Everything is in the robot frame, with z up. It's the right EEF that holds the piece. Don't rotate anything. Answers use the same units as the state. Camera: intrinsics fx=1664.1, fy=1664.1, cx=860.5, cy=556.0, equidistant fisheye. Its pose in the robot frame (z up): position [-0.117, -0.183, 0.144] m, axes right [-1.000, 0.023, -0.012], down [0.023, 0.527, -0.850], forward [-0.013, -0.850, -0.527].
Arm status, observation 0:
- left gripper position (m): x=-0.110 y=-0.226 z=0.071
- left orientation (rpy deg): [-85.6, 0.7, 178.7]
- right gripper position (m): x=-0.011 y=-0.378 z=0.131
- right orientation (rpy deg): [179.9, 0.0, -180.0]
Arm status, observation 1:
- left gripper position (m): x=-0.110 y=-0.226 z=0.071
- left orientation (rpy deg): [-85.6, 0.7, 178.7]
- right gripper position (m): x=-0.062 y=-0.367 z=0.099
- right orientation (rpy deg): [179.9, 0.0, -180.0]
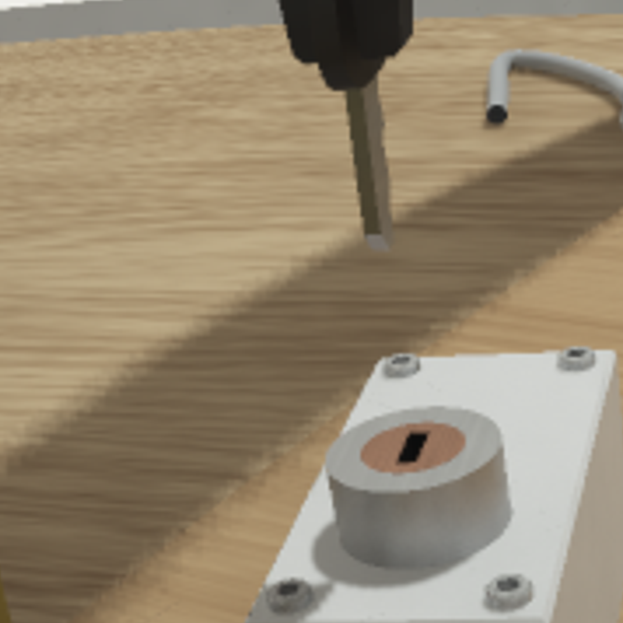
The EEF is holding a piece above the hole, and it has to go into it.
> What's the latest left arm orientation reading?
[-85.6, 0.7, 178.7]
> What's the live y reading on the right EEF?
-0.367 m
